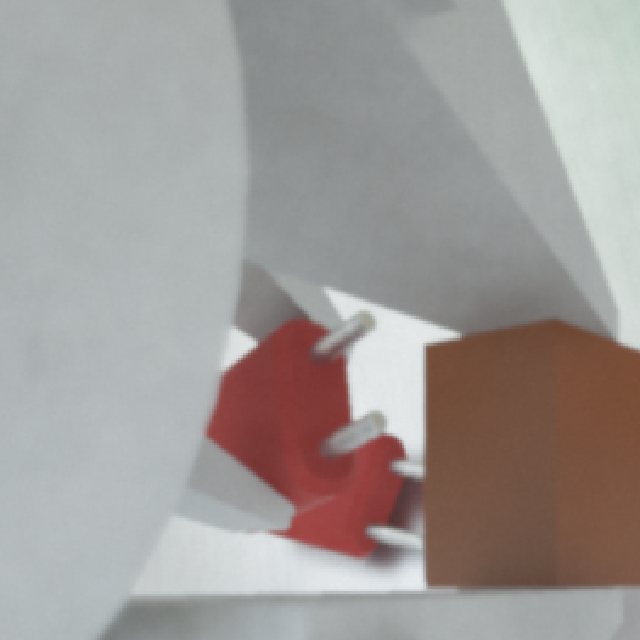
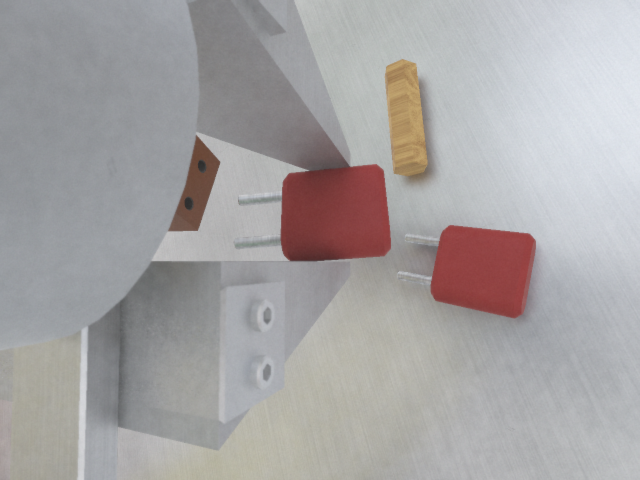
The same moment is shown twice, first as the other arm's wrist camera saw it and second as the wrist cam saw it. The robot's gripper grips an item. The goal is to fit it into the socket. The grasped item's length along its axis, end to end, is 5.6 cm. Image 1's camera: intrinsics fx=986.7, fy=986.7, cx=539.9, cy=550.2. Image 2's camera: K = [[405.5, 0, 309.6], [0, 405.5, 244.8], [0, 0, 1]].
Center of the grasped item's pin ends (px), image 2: (237, 221)
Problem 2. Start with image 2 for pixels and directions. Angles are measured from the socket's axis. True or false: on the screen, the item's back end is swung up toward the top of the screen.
True
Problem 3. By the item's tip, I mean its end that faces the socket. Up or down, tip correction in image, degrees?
Up 2°
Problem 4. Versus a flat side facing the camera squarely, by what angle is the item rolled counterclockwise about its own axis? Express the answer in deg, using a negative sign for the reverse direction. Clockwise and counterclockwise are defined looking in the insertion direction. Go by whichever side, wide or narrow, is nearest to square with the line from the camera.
-32
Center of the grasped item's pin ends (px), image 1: (373, 369)
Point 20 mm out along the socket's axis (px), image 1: (392, 469)
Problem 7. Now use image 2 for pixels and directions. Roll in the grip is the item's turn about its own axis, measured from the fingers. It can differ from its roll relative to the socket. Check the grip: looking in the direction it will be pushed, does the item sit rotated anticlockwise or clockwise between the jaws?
It sits rotated clockwise between the jaws.
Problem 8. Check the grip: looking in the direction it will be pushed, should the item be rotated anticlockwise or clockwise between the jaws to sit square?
It should be rotated anticlockwise between the jaws.
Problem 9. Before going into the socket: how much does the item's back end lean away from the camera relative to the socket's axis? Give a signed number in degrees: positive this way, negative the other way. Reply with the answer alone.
16
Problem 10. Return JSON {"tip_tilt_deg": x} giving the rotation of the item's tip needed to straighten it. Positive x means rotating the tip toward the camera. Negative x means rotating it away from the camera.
{"tip_tilt_deg": -16}
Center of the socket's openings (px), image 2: (195, 184)
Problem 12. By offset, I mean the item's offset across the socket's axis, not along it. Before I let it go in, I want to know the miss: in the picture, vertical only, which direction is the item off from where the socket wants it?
Down
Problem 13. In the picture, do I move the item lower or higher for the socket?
Move it higher in the picture.
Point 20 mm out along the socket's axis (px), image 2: (235, 180)
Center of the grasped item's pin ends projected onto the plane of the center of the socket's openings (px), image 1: (485, 349)
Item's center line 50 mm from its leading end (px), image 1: (250, 448)
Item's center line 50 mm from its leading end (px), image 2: (369, 209)
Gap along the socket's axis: 25.8 mm
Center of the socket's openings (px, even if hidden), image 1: (482, 461)
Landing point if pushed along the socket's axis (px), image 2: (184, 223)
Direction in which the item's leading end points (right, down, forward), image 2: [-0.99, 0.08, 0.14]
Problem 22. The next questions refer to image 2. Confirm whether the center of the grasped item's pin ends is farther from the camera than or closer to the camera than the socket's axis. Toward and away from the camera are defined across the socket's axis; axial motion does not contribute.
Closer
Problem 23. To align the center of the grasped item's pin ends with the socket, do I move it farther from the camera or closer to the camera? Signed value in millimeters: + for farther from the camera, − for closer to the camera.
9.6
